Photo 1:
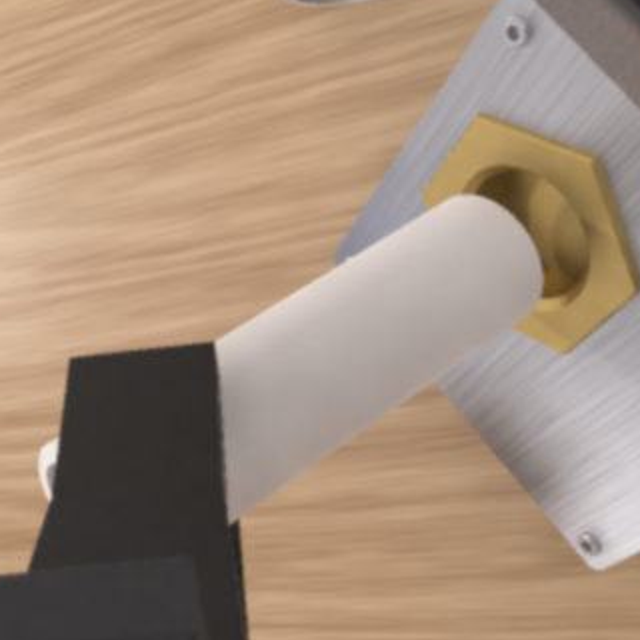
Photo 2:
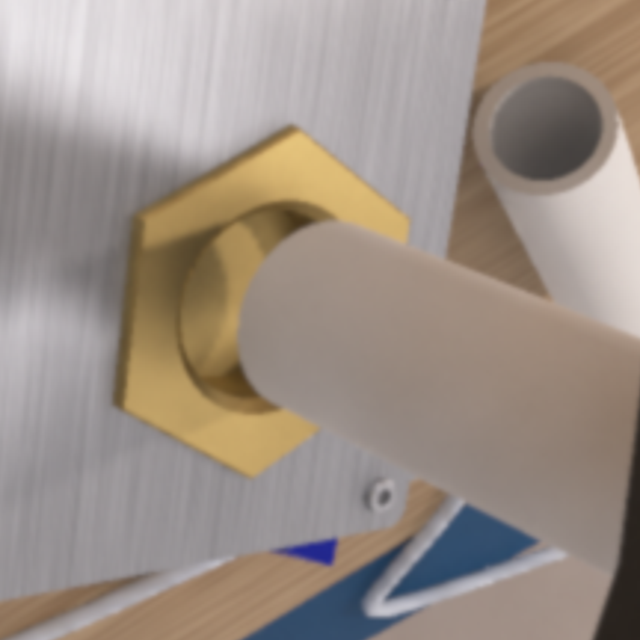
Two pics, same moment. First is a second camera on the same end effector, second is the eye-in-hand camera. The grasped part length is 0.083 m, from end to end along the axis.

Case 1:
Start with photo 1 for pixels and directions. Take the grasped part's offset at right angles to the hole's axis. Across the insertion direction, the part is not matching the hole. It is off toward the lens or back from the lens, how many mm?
Back from the lens, 1.4 mm.
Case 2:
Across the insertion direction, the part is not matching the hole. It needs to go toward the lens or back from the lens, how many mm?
Toward the lens, 1.4 mm.
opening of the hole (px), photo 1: (520, 239)
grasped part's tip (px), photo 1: (484, 259)
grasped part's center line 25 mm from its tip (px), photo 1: (380, 327)
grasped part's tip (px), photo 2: (322, 316)
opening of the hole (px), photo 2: (275, 308)
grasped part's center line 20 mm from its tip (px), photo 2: (433, 367)
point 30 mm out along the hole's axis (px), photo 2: (440, 384)
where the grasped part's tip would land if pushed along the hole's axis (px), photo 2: (283, 298)
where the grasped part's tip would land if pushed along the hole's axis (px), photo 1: (513, 240)
